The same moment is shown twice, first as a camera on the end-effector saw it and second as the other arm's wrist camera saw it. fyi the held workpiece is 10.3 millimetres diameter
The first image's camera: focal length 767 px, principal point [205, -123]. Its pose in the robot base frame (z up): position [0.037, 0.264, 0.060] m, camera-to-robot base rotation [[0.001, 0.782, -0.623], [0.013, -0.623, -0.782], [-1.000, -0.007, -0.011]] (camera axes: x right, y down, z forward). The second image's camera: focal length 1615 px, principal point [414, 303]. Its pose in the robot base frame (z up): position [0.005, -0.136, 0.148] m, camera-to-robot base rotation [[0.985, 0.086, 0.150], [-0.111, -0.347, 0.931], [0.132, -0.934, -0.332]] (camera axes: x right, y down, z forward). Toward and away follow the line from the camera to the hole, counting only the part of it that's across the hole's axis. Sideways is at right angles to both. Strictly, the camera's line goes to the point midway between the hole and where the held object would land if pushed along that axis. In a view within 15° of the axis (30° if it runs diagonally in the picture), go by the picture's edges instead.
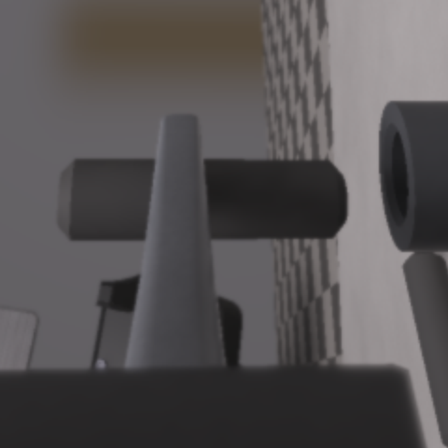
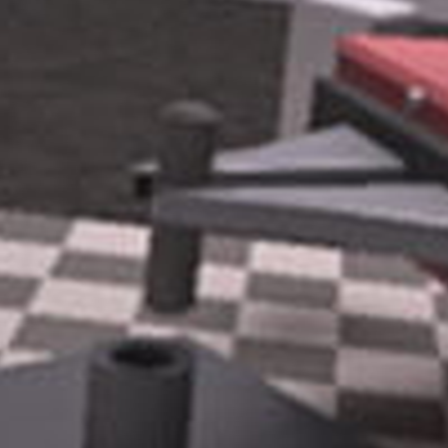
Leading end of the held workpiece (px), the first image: [341, 198]
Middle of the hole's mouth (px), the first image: [395, 173]
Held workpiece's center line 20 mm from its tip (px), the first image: [199, 198]
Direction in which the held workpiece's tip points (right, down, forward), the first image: [0.99, 0.04, 0.10]
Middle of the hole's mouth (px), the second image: [143, 354]
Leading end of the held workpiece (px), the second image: [167, 311]
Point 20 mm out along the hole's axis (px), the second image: [151, 254]
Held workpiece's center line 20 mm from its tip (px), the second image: [180, 207]
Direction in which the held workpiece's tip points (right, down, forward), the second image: [-0.15, 0.96, 0.25]
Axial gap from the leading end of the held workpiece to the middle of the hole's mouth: 8 mm
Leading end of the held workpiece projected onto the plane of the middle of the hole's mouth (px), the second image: [164, 352]
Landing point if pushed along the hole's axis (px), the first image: [401, 198]
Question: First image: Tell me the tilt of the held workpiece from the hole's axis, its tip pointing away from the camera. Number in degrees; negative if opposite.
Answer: +5
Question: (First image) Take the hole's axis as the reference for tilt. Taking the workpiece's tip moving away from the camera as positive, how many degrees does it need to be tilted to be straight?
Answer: -5°
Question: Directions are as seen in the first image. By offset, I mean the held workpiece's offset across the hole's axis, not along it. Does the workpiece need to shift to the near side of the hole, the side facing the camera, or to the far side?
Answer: far
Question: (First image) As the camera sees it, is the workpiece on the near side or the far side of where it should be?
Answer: the near side
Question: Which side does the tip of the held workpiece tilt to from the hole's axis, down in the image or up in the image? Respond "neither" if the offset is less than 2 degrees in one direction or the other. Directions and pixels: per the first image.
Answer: neither
